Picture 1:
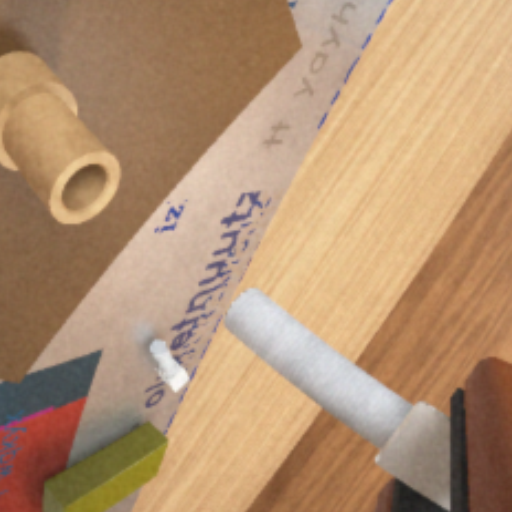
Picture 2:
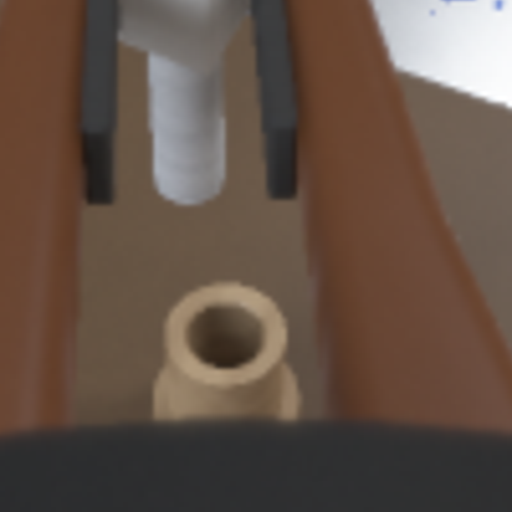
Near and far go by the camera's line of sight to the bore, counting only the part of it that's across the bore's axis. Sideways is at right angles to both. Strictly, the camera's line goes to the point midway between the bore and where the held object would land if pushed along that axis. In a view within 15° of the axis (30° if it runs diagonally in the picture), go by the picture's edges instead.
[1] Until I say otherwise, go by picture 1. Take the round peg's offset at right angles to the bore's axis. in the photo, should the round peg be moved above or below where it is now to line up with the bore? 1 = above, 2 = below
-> 2
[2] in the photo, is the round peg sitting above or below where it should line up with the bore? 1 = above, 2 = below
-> 1
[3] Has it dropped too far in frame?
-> No
